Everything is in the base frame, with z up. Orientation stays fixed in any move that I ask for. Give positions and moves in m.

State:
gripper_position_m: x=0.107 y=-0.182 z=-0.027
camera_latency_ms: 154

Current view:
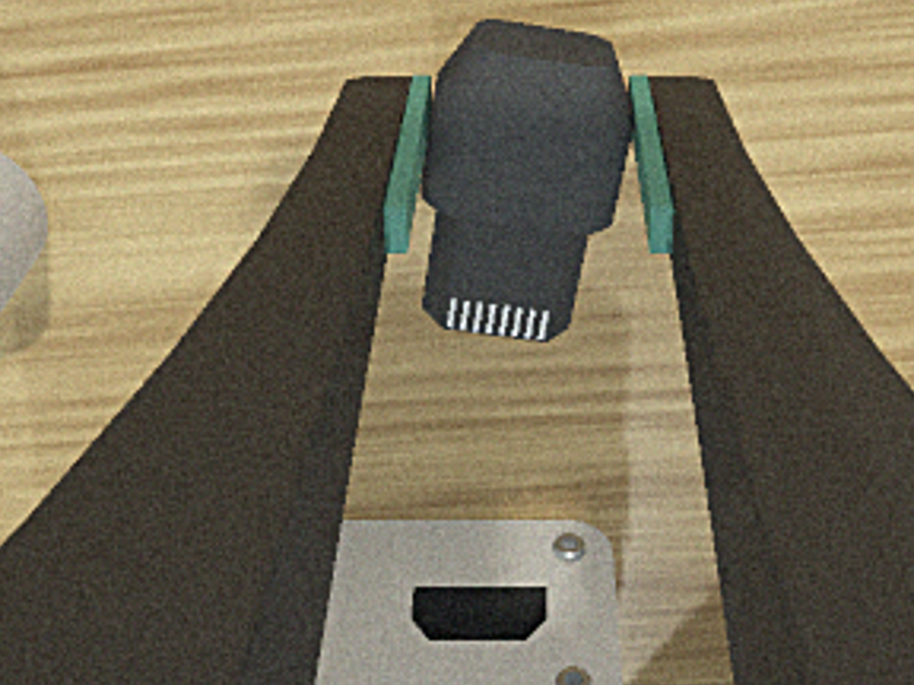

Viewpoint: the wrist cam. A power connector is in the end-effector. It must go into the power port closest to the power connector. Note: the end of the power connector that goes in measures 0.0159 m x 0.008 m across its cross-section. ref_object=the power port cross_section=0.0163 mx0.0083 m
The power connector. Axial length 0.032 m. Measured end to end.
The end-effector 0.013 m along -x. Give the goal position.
x=0.094 y=-0.182 z=-0.027
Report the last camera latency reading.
154 ms
